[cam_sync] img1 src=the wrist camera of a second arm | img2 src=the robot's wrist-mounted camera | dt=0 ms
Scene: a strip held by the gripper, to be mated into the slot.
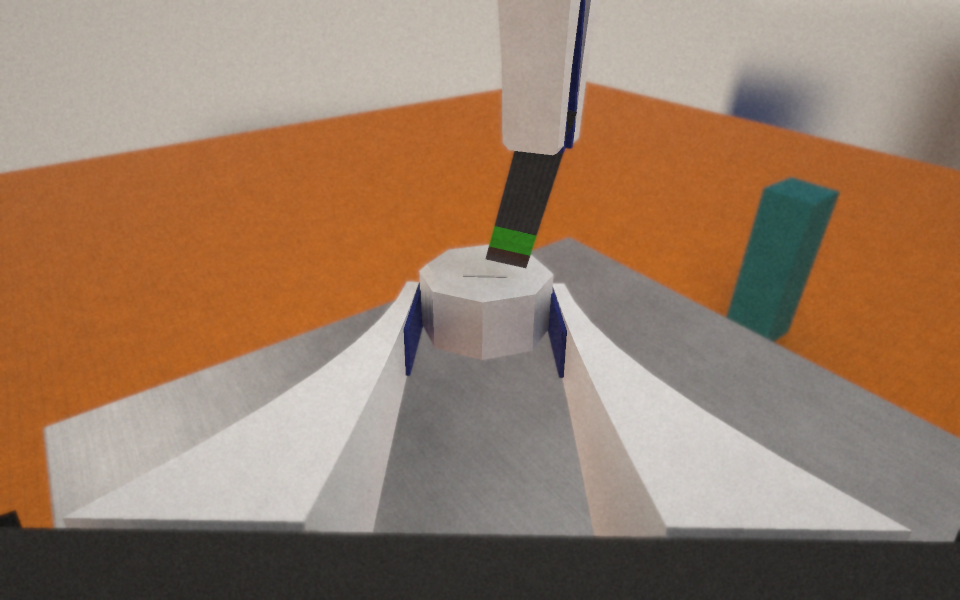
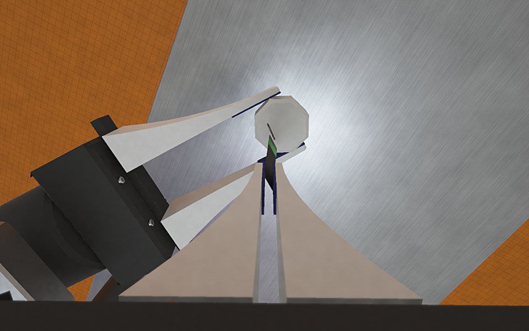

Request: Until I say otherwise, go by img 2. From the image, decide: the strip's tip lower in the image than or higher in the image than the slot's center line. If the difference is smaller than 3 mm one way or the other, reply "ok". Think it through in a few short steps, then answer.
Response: Tip at (273, 141), slot at (271, 131)
Gap along the axis ≈ 4.2 mm
Pushed straight in, it lands at (273, 140)
Its miss has a component of 8.3 px down in the image
Scale that way ≈ 1.53 px/mm
Offset = 8.3 / 1.53 = 5.4 mm
Answer: Lower

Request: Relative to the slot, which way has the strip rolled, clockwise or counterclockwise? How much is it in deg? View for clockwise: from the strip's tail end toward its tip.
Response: 0 degrees

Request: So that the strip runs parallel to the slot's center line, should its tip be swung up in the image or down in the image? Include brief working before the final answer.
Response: Tip at (273, 141)
30 mm back along its center line: (269, 170)
If it were straight, that would be at (273, 156)
The difference has a component of 14.2 px down in the image
At about 1.74 px/mm, that's 14.2 / 1.74 = 8.2 mm
Its tail end leans asin(8.2 / 30) = 16° that way, so its tip points up in the image
Answer: Down

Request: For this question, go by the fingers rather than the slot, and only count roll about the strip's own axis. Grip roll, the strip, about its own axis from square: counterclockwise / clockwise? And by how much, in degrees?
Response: Counterclockwise, 25 degrees
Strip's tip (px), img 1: (505, 263)
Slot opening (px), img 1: (484, 276)
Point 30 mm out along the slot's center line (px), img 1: (485, 161)
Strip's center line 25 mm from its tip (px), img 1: (531, 175)
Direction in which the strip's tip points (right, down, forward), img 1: [-0.21, 0.78, 0.59]
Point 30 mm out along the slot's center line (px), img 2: (271, 144)
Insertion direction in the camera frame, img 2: [0.02, -0.34, 0.94]
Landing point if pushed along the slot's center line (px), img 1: (505, 278)

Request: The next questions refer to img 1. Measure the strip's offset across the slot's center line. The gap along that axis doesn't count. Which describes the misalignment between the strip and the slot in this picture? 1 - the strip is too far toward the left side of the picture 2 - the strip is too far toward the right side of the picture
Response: 2

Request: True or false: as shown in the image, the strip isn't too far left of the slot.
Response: True

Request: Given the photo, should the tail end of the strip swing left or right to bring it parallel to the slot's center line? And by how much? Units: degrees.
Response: Left, 12 degrees
